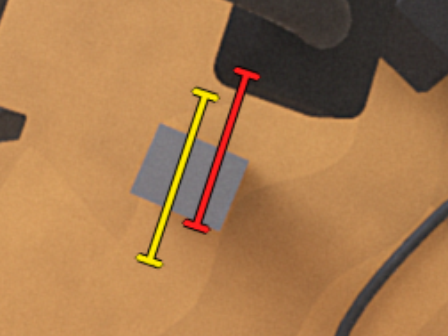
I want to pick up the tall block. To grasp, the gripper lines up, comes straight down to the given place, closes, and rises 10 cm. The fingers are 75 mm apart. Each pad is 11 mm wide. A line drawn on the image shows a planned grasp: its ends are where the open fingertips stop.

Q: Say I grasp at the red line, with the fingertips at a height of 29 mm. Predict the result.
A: It's held firmly, and lifts cleanly.
